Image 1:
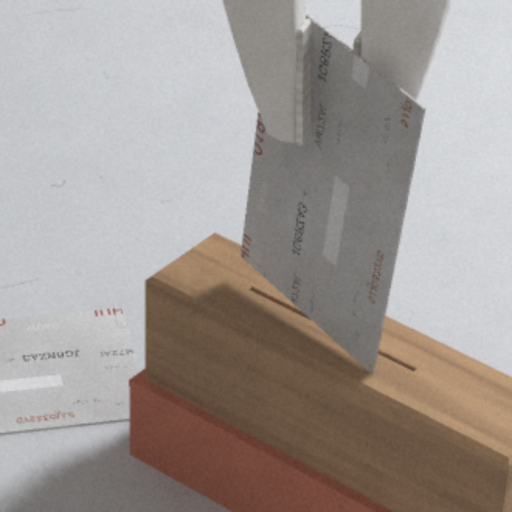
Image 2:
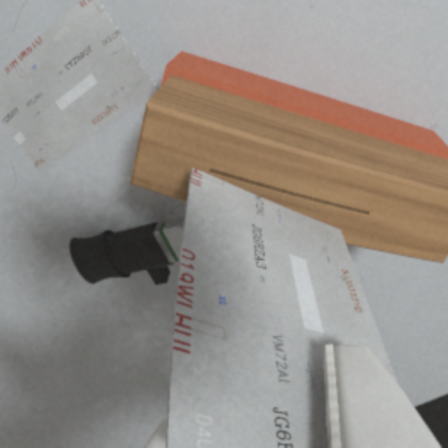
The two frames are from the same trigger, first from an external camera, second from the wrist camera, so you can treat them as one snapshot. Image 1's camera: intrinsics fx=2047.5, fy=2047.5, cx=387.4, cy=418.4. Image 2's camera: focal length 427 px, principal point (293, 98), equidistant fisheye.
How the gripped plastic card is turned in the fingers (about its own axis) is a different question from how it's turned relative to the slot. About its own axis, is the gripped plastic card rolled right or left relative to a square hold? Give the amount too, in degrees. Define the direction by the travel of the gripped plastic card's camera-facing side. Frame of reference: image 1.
31 degrees left

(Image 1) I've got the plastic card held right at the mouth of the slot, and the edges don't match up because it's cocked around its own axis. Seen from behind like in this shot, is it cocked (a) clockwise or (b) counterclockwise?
a

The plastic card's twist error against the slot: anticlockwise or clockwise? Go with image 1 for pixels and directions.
The twist error is clockwise.

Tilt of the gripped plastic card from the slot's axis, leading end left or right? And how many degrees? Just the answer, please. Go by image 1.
4 degrees left

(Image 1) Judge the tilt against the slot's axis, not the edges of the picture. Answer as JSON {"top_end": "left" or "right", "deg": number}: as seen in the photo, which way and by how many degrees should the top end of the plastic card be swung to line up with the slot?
{"top_end": "left", "deg": 4}

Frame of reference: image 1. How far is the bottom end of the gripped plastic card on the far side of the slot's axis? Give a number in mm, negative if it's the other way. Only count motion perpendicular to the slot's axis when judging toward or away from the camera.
1.0

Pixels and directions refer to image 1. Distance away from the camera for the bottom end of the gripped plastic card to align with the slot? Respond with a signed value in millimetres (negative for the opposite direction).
-1.0

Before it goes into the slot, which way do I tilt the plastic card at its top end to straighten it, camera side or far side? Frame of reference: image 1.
Far side
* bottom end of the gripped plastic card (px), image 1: (305, 313)
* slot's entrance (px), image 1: (330, 327)
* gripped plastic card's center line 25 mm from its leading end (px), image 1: (316, 242)
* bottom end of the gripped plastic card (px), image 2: (270, 202)
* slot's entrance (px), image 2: (291, 194)
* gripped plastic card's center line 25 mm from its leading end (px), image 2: (279, 255)
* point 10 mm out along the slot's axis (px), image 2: (293, 210)
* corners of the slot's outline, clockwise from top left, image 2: (213, 169), (366, 211), (365, 214), (212, 173)
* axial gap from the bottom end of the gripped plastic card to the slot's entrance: 3.4 mm
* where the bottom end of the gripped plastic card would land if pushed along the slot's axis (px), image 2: (270, 196)
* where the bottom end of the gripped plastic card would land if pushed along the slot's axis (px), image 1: (305, 323)
